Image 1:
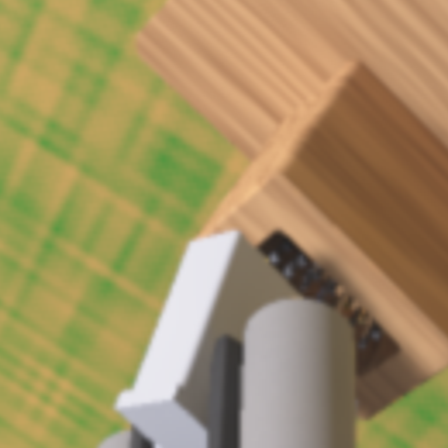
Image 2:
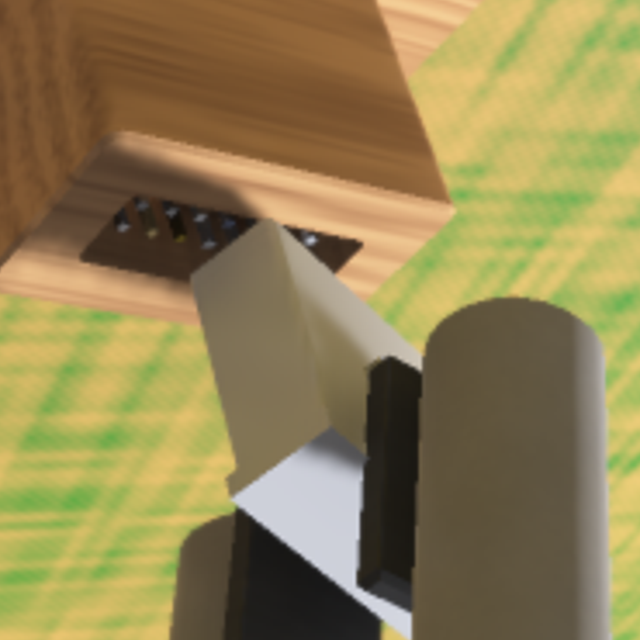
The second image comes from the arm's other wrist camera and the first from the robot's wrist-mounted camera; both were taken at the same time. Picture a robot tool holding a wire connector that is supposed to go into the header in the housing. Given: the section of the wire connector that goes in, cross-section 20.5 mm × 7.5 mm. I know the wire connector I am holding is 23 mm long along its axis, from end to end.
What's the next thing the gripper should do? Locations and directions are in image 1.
Swing the wire connector's back end 10.3 deg to the left and 16.6 deg nearer to the camera, pivoting on its leading end. Turn it 19.1 deg anticlockwise, as seen from its back end. Shift the wire connector 6 mm to the right and 2 mm further from the camera. Then push it straight in.
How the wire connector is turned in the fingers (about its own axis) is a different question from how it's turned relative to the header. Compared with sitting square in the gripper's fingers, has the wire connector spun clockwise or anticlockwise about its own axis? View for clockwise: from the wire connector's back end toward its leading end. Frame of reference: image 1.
Clockwise
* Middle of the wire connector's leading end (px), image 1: [266, 290]
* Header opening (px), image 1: [321, 304]
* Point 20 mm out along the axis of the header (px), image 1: [264, 404]
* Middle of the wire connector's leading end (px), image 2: [316, 325]
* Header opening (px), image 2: [224, 251]
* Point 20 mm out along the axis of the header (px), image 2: [300, 493]
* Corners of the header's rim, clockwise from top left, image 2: [134, 193], [368, 242], [305, 303], [74, 261]
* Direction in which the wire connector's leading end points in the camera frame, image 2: [-0.15, -0.69, 0.71]
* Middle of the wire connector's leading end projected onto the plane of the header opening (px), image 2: [296, 264]
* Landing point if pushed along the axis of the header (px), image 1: [281, 266]
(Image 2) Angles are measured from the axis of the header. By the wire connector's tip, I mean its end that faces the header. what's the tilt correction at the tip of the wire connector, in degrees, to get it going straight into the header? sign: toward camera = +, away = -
+19.4°
